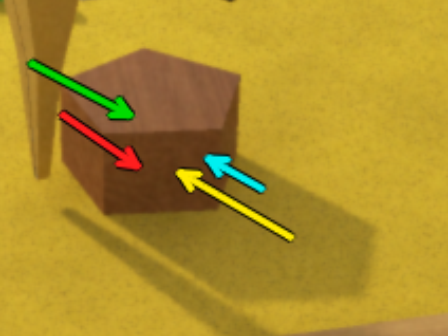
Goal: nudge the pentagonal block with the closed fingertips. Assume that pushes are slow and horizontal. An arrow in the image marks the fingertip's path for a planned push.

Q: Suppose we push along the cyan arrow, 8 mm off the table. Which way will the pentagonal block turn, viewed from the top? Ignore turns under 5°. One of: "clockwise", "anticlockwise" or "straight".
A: anticlockwise
